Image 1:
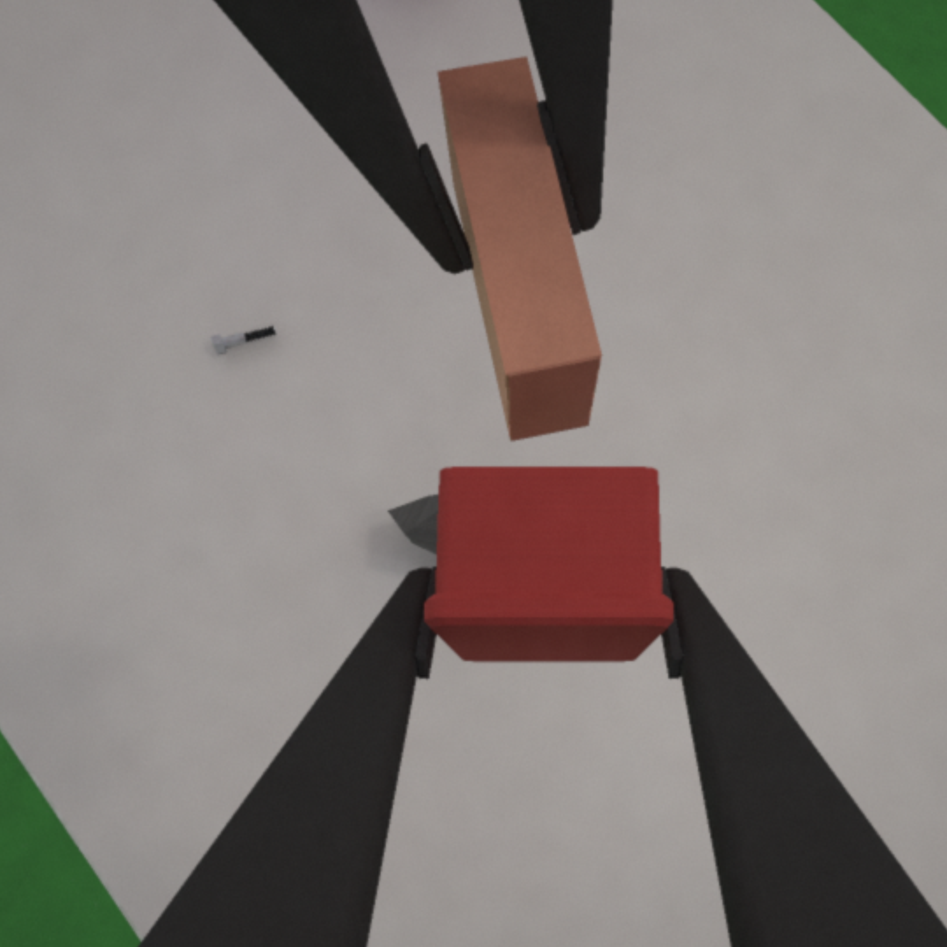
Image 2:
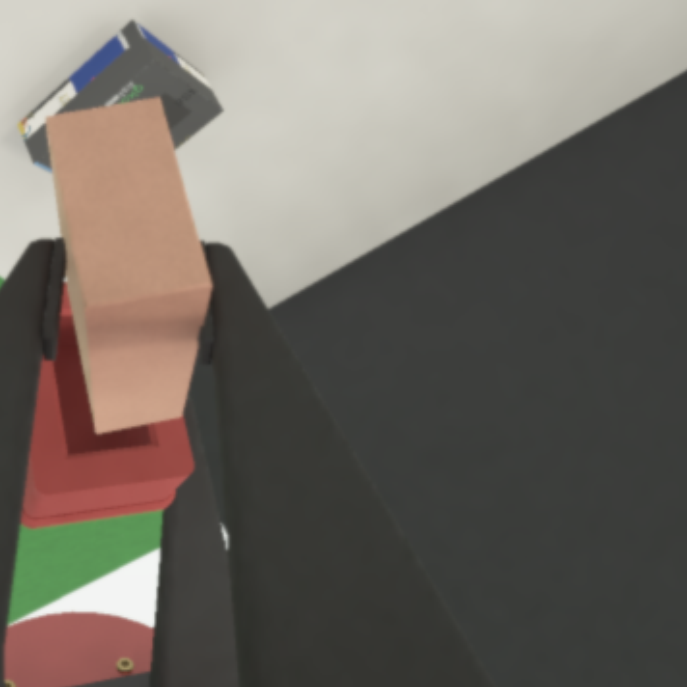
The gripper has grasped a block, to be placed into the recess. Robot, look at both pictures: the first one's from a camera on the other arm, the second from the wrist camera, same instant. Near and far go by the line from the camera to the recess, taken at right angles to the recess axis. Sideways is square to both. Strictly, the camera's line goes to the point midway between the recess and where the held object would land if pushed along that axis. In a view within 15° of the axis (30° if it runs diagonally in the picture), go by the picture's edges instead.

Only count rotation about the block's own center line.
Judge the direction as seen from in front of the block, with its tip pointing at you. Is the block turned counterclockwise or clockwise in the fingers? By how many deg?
13° clockwise

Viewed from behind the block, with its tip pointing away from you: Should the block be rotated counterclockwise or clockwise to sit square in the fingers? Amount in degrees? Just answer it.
13° clockwise

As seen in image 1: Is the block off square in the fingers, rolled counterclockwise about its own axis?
no

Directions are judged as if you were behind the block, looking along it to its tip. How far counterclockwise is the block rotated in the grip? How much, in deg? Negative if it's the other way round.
13
